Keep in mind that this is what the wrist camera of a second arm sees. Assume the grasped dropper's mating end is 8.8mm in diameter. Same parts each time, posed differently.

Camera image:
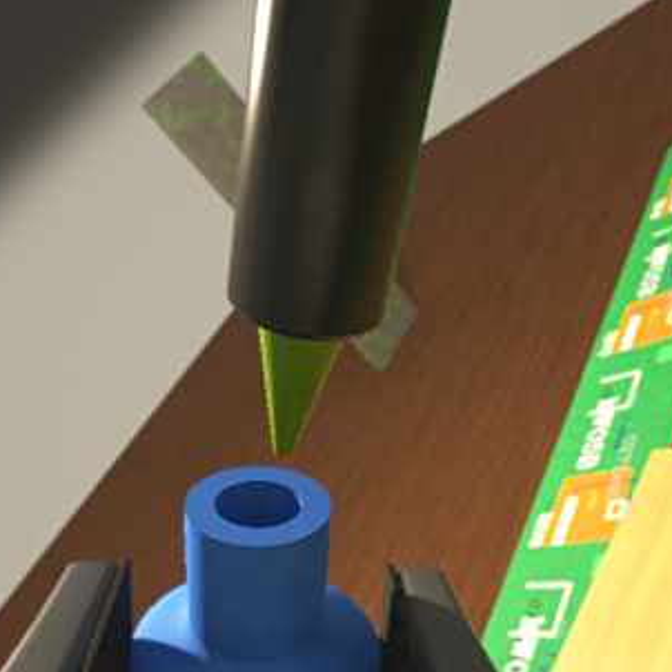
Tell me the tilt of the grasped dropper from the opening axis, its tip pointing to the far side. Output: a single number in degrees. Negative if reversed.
4
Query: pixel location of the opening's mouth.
(258, 503)

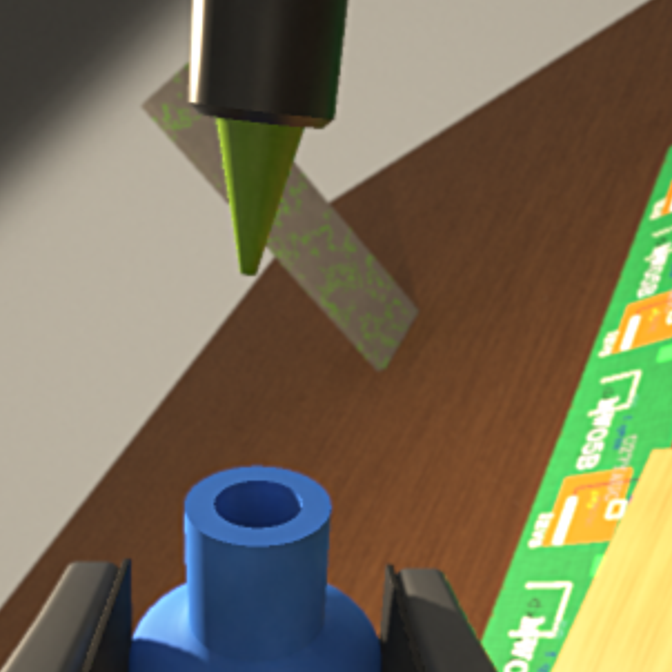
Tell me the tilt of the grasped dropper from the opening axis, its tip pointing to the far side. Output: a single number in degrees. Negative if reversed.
-4
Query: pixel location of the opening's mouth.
(258, 503)

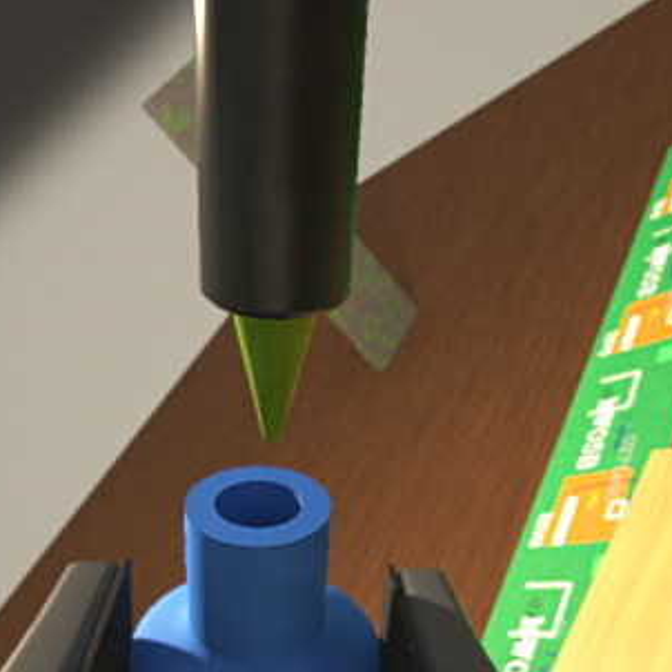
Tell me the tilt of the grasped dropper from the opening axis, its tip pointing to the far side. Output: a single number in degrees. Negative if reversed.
0
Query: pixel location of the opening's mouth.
(258, 503)

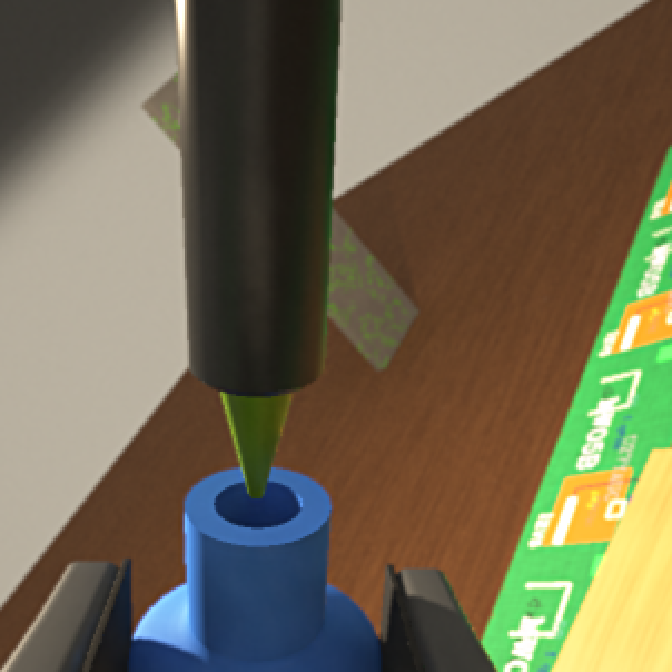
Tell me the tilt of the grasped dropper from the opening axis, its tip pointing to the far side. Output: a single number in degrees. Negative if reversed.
0
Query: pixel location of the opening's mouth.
(258, 503)
